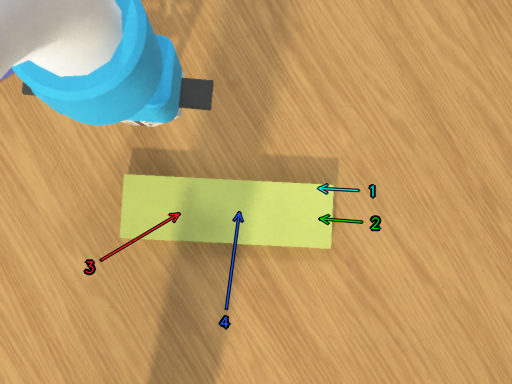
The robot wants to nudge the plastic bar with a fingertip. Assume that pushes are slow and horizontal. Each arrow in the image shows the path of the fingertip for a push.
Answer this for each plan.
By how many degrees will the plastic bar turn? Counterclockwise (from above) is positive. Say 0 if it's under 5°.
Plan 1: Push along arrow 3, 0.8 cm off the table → -16
